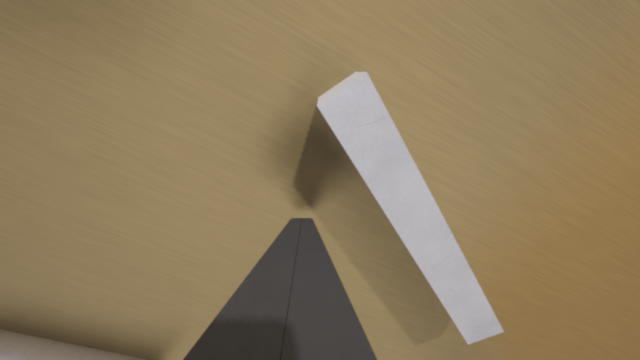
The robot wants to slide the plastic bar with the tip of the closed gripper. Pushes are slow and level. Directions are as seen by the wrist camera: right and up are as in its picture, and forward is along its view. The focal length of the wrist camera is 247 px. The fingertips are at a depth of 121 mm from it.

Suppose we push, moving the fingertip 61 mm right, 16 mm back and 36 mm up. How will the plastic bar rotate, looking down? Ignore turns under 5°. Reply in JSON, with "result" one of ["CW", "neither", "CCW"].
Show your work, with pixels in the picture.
The push goes from (302, 221) to (441, 143).
In the picture, it goes mostly right.
The center of mass is at (418, 223). Projected to the push's height, it's at (413, 215).
The push's line passes above the center of mass.
Pushing right, above the center of mass, turns it clockwise.
Answer: {"result": "CW"}
